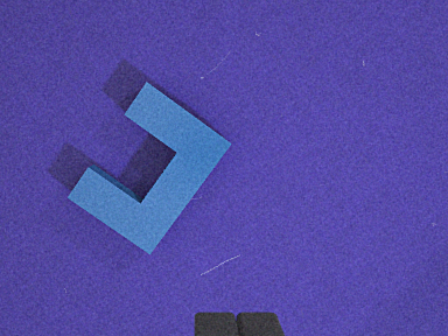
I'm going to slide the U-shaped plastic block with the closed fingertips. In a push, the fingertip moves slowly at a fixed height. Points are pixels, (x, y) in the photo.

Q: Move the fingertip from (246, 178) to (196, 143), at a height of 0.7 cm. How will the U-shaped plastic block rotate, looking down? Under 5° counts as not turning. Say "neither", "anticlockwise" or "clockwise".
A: anticlockwise
